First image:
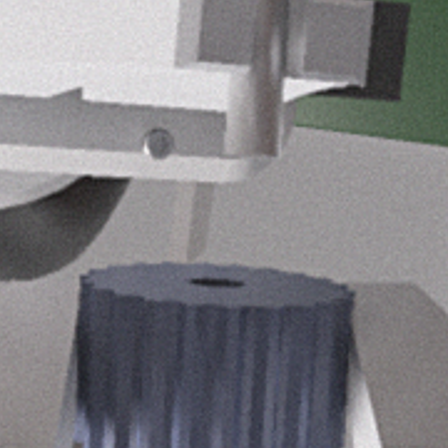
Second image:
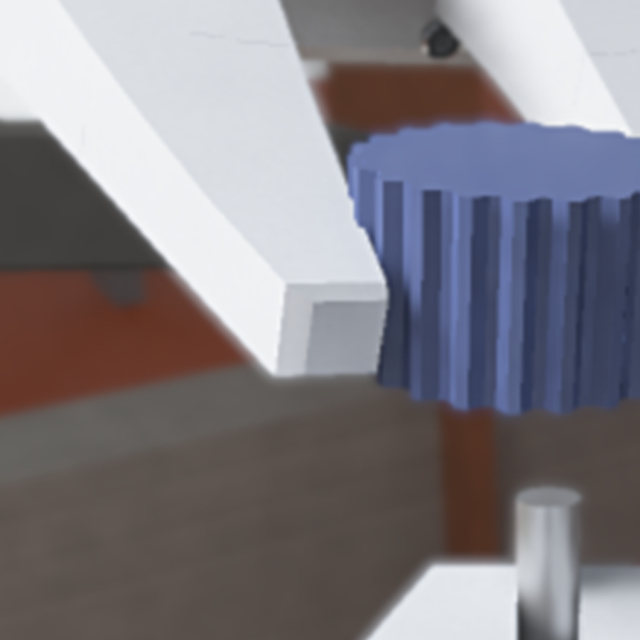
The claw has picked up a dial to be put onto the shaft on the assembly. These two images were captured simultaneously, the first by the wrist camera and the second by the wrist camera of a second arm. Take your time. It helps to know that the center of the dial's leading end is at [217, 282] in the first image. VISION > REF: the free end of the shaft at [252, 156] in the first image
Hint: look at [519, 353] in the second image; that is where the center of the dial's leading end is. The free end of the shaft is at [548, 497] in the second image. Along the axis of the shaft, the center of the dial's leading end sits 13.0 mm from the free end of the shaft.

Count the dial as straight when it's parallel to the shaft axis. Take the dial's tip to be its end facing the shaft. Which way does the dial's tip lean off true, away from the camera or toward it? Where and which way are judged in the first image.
Toward
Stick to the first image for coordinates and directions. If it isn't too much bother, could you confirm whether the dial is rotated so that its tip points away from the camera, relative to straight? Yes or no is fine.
No
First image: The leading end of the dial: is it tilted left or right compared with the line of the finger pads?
Right
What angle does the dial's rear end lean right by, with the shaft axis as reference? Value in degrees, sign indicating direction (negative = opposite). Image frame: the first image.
0
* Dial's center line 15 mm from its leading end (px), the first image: [208, 426]
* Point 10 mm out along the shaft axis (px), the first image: [247, 255]
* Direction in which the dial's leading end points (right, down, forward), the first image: [0.05, -0.99, -0.14]
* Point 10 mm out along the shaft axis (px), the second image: [549, 383]
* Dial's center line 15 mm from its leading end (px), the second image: [525, 173]
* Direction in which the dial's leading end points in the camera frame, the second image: [-0.03, 0.91, 0.41]
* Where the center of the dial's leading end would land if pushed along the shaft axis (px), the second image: [519, 502]
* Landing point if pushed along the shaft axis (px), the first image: [223, 154]
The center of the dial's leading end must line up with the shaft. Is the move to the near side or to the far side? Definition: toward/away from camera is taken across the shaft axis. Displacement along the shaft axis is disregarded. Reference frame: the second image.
Far side
